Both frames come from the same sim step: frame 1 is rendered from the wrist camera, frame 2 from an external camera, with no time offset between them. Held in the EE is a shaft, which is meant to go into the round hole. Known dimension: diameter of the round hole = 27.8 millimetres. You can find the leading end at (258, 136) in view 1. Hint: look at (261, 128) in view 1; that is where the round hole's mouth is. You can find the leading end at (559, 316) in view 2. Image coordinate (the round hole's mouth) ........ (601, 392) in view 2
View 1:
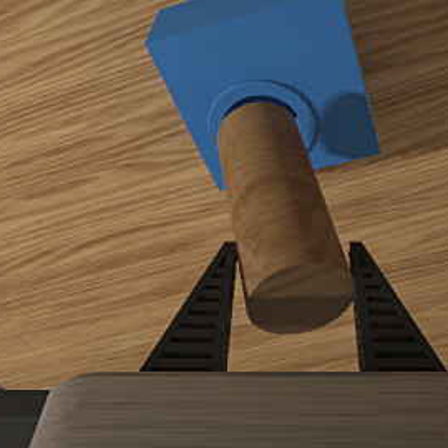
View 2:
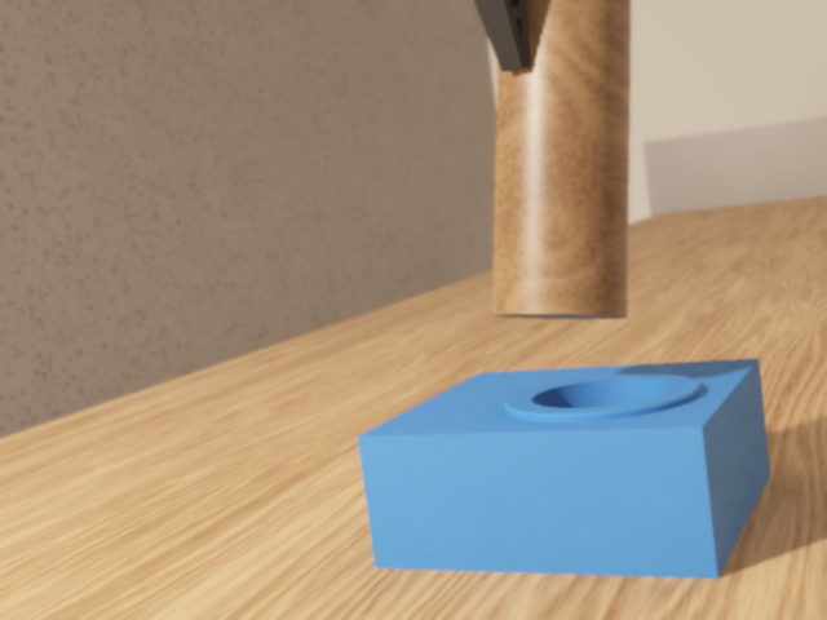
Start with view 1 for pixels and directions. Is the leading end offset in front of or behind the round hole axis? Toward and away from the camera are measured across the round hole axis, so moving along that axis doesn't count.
In front
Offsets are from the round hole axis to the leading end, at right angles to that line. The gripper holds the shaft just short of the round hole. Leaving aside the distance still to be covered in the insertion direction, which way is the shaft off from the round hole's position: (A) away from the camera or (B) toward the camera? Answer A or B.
B
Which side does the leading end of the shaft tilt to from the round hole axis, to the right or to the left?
Left
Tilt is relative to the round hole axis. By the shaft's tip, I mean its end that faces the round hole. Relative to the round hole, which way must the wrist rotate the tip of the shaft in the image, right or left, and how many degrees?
Right, 12 degrees
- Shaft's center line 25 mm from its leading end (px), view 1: (271, 186)
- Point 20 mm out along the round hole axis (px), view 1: (258, 163)
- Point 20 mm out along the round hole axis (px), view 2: (589, 292)
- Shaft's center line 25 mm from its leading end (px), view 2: (561, 193)
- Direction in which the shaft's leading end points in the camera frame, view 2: [-0.02, 1.00, -0.04]
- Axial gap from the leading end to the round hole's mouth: 15.5 mm
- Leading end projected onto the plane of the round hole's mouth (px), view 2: (568, 391)
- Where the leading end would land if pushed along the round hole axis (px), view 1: (260, 110)
